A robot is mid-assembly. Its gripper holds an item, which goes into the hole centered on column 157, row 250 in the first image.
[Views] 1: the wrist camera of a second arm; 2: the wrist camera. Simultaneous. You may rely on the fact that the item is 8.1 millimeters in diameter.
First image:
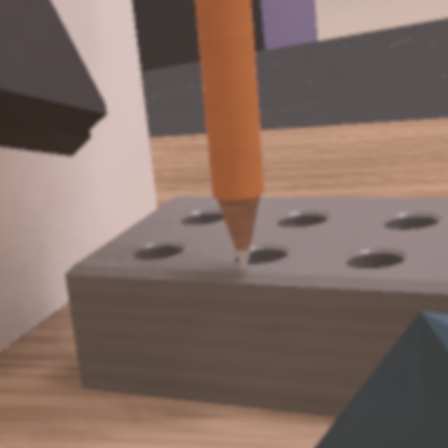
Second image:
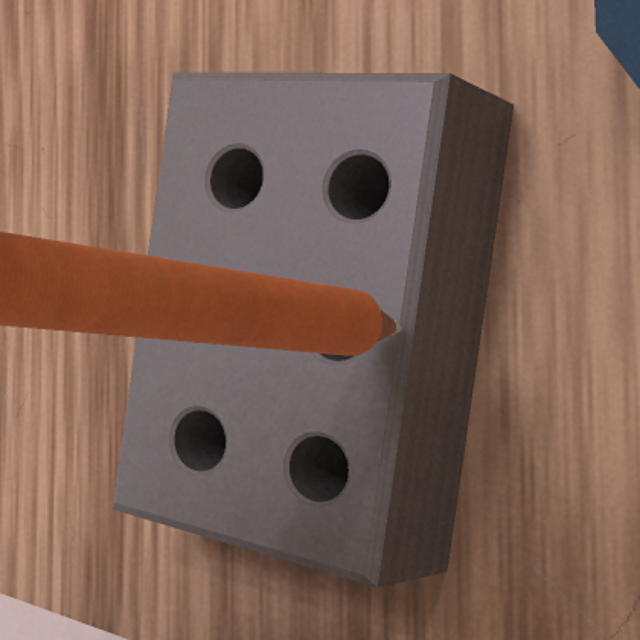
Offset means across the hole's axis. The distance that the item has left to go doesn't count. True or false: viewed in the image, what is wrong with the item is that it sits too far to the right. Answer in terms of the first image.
True
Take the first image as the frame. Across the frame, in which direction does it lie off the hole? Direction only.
right
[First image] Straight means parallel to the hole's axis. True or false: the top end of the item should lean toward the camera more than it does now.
True
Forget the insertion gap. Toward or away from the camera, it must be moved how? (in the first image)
Away from the camera
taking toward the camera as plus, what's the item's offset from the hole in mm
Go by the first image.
+17.5 mm
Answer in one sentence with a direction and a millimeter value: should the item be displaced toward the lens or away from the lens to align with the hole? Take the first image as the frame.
It should be displaced 17.5 mm away from the lens.
